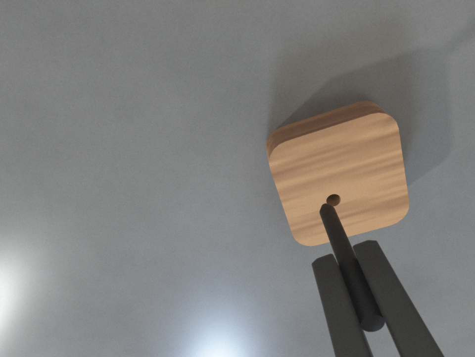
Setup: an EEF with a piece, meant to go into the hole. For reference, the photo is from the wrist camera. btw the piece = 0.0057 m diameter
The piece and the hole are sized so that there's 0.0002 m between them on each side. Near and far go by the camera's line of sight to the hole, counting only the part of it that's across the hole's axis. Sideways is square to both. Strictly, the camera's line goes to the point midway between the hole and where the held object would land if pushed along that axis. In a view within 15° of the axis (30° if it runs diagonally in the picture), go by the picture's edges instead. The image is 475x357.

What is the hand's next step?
Tilt the piece's tail end 2 deg away from the camera, pivoting on its tip. Shift the piece 0.004 m right and 0.011 m away from the camera. Then guide it straight in.
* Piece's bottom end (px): (325, 206)
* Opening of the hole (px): (333, 200)
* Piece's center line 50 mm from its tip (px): (368, 313)
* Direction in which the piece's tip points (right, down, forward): [0.01, -0.45, 0.90]

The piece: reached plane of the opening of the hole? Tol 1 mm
No
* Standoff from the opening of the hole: 0.018 m
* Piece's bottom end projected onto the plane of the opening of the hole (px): (315, 183)
